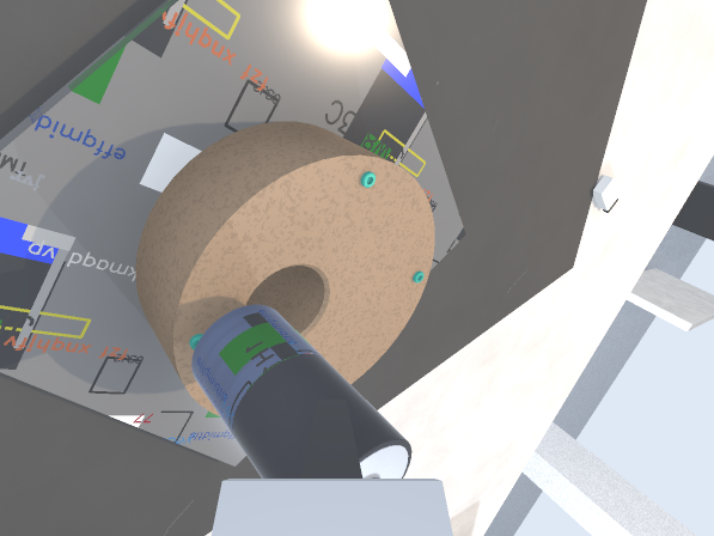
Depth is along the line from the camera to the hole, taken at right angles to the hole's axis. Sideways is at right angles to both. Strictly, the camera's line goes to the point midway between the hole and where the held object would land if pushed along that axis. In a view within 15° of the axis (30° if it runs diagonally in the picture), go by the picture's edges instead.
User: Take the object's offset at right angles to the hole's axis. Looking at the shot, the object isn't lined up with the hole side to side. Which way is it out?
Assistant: Left

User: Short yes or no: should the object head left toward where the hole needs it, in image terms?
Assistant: No

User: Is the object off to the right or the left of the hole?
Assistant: It's off to the left.

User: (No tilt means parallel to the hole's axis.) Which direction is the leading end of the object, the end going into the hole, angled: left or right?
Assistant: left

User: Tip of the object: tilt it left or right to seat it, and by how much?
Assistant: Right by 2°

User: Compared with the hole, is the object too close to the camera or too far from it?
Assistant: Too close

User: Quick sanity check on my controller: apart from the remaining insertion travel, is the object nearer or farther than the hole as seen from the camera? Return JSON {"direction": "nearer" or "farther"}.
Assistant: {"direction": "nearer"}

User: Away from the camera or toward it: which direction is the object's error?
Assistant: Toward the camera.
